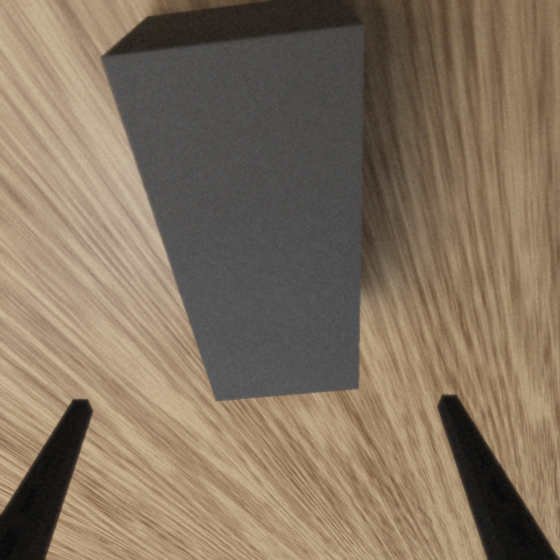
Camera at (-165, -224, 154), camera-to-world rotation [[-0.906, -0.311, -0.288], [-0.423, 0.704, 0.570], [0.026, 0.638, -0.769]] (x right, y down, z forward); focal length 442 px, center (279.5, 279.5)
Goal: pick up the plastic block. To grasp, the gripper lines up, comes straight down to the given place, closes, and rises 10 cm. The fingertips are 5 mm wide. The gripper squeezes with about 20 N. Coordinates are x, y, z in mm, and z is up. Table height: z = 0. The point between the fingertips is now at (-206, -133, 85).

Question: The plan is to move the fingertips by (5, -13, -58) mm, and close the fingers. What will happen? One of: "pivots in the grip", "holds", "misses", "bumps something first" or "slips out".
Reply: holds

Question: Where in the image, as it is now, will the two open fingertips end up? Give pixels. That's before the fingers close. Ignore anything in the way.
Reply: (133, 235) and (401, 235)

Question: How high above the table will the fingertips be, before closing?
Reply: 27 mm

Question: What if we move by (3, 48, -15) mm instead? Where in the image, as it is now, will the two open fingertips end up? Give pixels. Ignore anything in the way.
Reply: (69, 442) and (334, 438)

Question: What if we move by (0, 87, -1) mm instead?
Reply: (49, 529) and (295, 524)
